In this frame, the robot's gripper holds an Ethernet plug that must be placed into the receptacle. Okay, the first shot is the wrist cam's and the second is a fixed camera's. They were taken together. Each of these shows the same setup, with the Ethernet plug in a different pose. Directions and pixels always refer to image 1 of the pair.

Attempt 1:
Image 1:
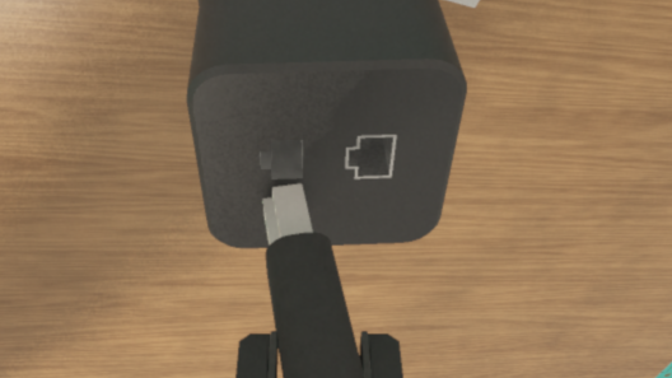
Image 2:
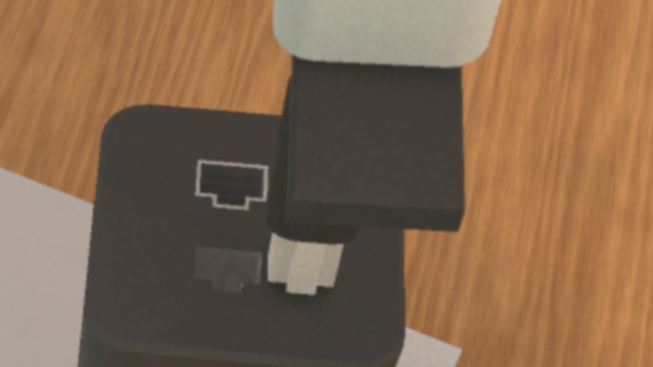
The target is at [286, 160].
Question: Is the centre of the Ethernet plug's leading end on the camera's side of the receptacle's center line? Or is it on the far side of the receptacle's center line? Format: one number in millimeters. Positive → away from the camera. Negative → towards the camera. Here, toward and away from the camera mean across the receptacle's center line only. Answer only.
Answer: 13.1
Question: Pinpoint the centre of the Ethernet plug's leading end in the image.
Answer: [287, 201]
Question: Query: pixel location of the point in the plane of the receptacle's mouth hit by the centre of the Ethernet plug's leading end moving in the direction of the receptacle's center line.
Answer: [287, 199]
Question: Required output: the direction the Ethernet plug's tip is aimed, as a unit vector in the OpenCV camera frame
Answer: [-0.18, -0.66, 0.73]

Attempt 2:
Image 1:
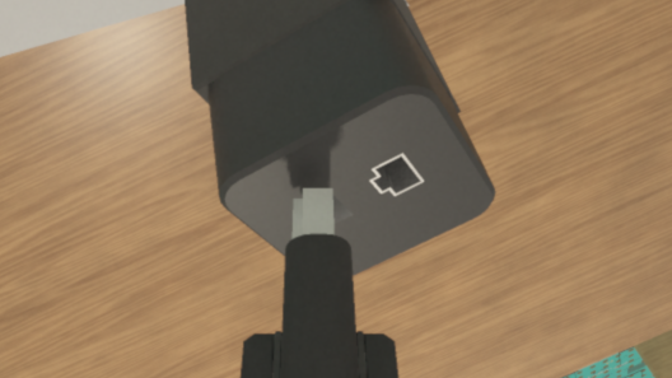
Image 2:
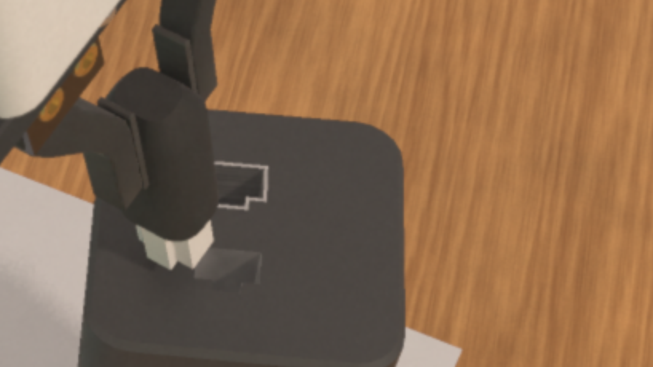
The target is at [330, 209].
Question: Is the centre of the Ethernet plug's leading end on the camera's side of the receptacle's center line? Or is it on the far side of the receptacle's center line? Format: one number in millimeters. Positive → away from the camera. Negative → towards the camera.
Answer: -9.6
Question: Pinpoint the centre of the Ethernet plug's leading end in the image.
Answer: [317, 205]
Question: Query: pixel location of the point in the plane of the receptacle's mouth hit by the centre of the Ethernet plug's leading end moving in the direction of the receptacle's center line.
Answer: [313, 188]
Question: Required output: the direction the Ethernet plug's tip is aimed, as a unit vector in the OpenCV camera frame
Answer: [0.00, -0.63, 0.78]
